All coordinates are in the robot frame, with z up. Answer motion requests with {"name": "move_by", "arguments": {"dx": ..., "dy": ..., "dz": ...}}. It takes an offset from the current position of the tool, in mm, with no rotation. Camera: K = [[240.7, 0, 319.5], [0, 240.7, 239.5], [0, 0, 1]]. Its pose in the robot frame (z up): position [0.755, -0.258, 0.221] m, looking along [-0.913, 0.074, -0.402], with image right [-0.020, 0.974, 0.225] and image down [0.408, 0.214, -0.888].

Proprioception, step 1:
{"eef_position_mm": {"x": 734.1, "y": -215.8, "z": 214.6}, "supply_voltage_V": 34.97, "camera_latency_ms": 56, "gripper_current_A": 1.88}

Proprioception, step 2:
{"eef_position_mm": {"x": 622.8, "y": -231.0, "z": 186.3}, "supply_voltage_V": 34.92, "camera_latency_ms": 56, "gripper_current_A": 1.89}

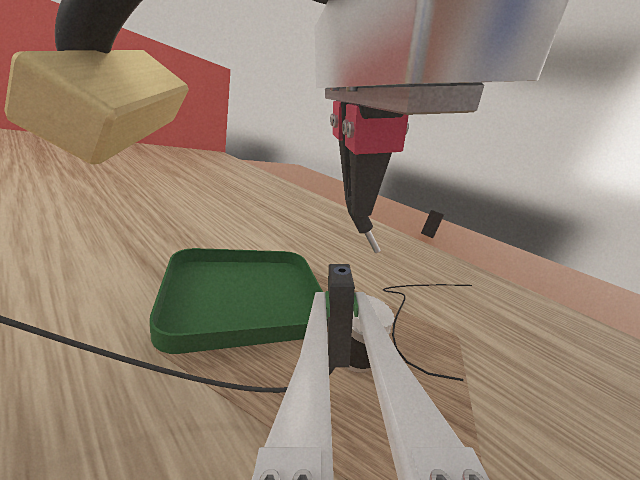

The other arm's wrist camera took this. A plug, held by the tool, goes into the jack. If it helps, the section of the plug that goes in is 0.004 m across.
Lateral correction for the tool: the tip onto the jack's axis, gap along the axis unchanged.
{"name": "move_by", "arguments": {"dx": 5.1, "dy": -21.5, "dz": -4.9}}
